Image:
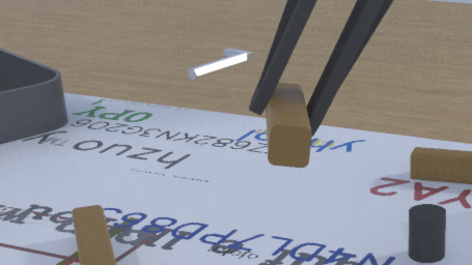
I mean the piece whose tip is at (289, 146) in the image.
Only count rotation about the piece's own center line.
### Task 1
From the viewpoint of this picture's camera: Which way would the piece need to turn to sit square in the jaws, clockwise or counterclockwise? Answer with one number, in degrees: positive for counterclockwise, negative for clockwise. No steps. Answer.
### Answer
-20
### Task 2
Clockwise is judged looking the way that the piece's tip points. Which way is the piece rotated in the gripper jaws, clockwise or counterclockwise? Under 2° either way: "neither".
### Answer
clockwise
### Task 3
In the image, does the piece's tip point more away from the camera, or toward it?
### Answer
toward
